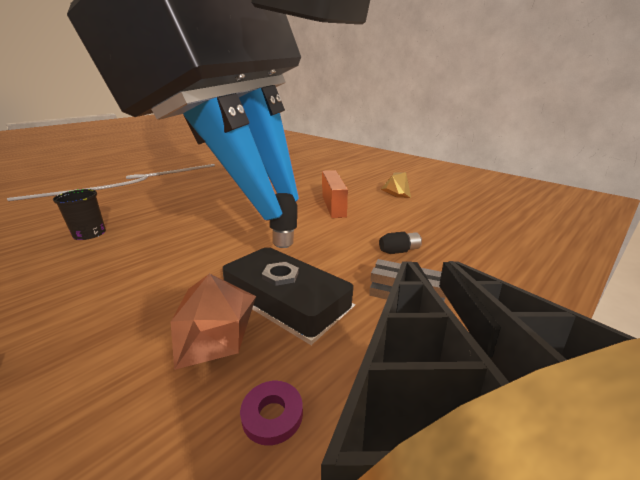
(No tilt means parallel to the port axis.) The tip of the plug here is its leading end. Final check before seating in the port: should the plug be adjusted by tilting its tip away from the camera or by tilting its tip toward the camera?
It should be adjusted by tilting its tip 4.7° away from the camera.
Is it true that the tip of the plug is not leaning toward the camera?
No
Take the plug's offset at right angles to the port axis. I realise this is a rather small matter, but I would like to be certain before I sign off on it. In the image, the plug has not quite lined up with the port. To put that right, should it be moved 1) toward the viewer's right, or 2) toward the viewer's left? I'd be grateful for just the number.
2
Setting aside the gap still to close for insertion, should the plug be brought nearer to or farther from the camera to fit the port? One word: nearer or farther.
nearer
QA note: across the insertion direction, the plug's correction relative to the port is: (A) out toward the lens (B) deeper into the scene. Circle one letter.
A
